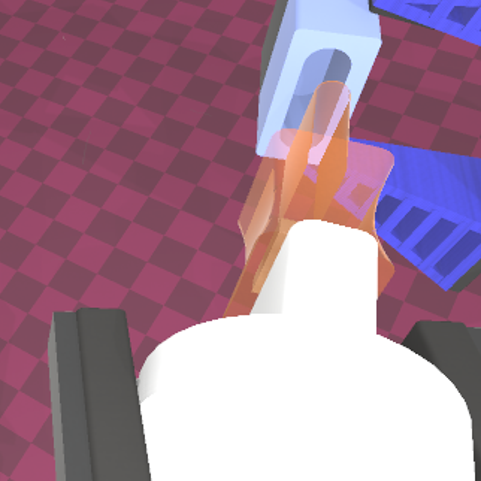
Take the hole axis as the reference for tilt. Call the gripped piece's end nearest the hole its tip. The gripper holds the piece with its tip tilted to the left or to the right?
The tip is tilted to the right.
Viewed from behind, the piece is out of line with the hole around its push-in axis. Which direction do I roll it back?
Counterclockwise
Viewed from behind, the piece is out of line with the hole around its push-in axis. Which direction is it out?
Clockwise
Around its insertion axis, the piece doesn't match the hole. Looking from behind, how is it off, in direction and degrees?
Clockwise by 2.1°
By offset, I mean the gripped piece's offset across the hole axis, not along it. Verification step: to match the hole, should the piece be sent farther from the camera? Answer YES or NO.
YES
